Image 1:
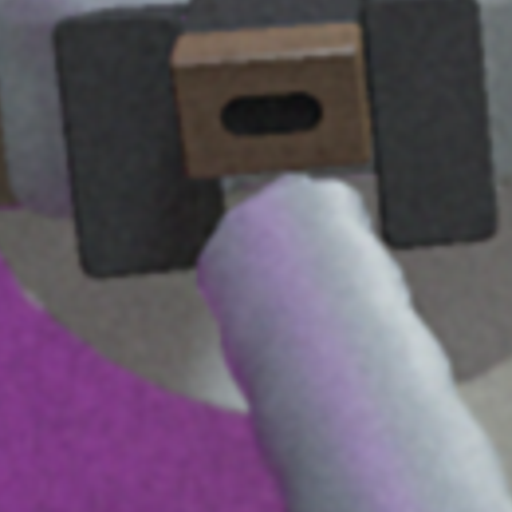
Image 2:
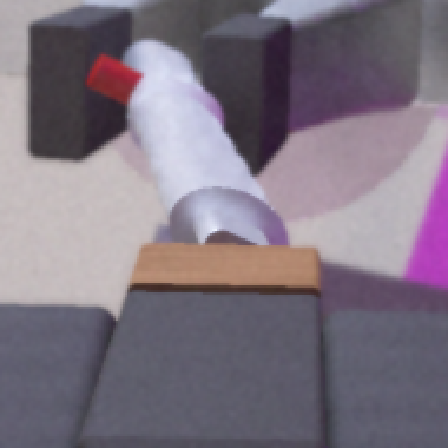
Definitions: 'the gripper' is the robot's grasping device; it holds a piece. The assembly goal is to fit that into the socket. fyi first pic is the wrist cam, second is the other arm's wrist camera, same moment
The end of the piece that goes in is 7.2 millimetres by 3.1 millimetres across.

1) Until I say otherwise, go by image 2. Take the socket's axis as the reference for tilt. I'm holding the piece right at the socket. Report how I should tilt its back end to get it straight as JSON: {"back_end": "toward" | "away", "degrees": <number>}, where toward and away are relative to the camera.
{"back_end": "toward", "degrees": 8}
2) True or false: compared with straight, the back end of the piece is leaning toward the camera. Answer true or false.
false
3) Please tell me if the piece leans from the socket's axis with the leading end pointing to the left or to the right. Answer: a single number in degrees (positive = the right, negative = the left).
+12
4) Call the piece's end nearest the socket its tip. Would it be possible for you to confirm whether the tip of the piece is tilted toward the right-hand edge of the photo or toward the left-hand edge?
It is tilted toward the right-hand edge.
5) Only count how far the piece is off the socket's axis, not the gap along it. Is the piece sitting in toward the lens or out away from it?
out
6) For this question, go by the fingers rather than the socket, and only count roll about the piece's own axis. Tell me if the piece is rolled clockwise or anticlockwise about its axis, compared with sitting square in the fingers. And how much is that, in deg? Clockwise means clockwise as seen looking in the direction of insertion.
26 degrees anticlockwise
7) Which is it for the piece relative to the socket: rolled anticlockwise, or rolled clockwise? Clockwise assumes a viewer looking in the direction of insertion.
Anticlockwise
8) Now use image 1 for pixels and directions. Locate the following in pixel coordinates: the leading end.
(266, 209)
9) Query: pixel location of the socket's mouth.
(271, 114)
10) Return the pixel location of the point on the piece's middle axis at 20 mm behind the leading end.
(334, 364)
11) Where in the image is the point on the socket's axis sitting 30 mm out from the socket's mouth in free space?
(249, 285)
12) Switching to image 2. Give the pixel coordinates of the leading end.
(239, 254)
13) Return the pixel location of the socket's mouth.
(229, 298)
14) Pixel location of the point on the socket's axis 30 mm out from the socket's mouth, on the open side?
(249, 148)
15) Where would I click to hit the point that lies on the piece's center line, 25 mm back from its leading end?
(200, 174)
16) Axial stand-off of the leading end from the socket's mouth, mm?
12 mm
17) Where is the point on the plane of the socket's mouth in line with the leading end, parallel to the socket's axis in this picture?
(230, 330)
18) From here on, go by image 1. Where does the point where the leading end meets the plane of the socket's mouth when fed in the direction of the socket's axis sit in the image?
(273, 147)
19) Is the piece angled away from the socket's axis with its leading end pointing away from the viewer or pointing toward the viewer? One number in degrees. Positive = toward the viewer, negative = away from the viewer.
+4
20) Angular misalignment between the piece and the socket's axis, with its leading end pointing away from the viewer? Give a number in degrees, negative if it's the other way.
-4
